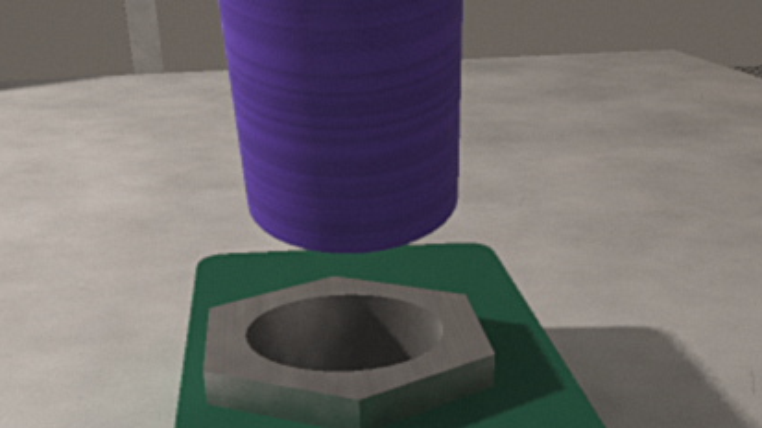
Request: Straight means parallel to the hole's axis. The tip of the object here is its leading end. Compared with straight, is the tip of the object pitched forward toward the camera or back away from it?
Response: The tip is pitched back away from the camera.
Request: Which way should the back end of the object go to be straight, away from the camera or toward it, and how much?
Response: Away from the camera, 14 degrees.
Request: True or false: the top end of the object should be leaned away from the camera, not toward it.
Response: True
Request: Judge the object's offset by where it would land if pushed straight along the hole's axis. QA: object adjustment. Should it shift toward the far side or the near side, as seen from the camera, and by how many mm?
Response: Far side, 5 mm
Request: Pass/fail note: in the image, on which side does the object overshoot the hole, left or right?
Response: Right
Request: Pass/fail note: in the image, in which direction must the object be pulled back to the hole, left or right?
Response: Left
